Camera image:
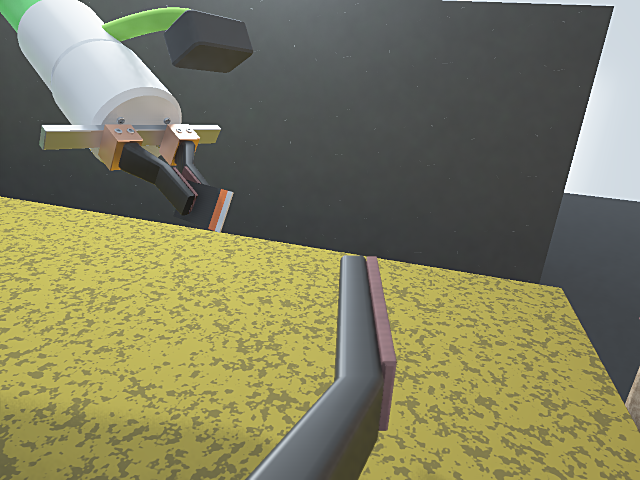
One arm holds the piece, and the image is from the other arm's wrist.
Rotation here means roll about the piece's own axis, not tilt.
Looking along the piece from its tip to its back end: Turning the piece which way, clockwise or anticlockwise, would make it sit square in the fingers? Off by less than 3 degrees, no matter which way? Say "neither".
anticlockwise
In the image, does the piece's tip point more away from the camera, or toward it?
toward
